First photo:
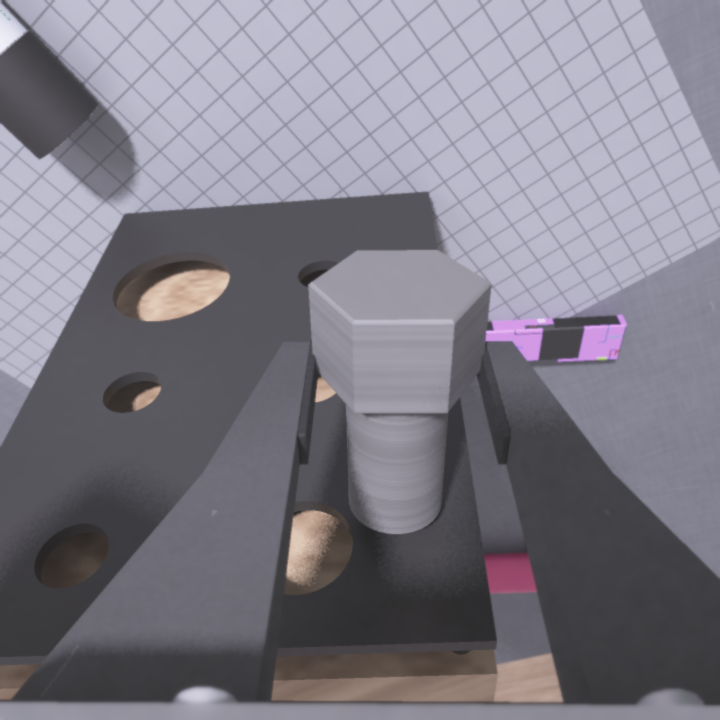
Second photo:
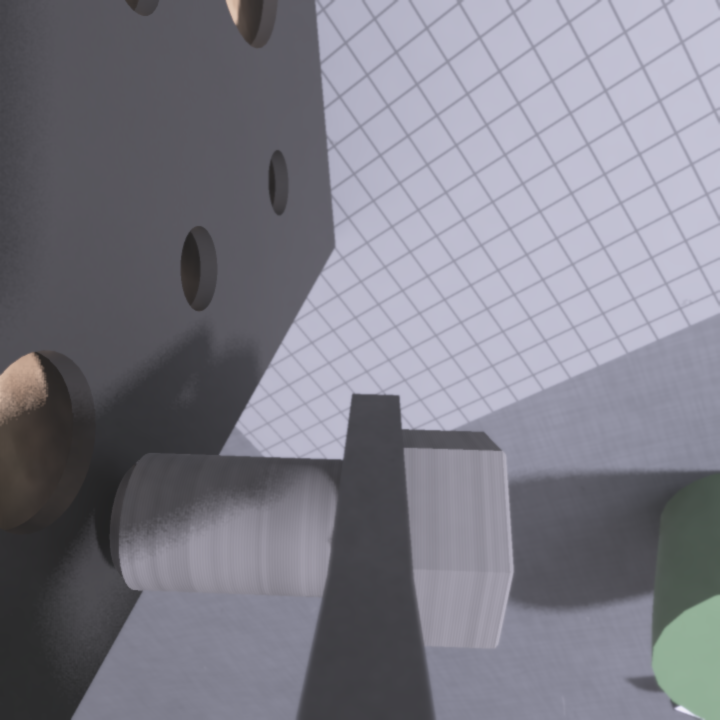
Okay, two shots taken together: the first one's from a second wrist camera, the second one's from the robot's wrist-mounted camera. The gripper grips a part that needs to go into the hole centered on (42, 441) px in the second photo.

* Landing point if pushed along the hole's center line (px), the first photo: (395,513)
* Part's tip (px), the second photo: (130,519)

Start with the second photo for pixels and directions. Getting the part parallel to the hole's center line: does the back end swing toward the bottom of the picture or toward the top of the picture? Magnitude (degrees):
Down, 4°

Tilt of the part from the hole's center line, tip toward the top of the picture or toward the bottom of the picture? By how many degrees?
Down, 4°
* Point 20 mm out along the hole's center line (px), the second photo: (202,455)

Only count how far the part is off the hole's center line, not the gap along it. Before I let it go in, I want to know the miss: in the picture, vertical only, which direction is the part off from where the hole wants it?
Down

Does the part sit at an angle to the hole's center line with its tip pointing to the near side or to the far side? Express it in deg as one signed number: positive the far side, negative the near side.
-9

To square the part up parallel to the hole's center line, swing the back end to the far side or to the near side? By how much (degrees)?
Near side, 9°
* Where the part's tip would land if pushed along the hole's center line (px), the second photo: (113,517)
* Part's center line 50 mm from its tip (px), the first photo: (399,282)
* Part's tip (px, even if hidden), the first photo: (394,505)
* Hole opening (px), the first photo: (300,545)

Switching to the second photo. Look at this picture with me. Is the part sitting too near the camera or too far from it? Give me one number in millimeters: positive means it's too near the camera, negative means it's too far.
-18.4 mm

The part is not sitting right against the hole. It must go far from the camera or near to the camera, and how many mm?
Near to the camera, by 18.4 mm.
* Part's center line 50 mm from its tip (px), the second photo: (491,532)

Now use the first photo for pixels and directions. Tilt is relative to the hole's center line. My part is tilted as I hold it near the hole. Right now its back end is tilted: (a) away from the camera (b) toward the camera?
a

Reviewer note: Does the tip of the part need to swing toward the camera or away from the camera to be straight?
The tip needs to swing 8° away from the camera.
